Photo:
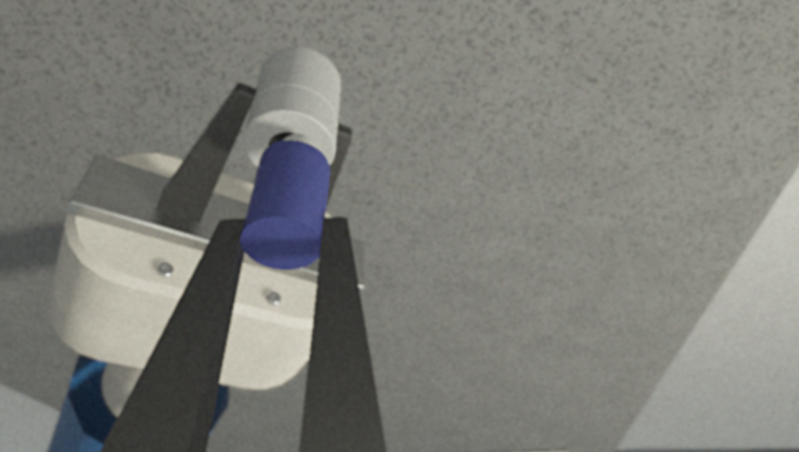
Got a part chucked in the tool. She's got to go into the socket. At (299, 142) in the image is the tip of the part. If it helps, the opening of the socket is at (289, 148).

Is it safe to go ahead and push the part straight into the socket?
No. Tilt the part's tail end 2.2° away from the camera, pivoting on its tip. Move the part 0.2 cm left and 0.5 cm away from the camera. Then push it straight in.
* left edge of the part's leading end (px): (288, 139)
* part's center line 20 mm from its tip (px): (289, 196)
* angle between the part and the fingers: 2.3°
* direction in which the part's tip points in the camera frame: [-0.04, -0.71, 0.71]
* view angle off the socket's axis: 41.8°
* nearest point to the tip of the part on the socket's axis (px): (288, 155)
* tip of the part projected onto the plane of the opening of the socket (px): (300, 134)
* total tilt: 2.3°
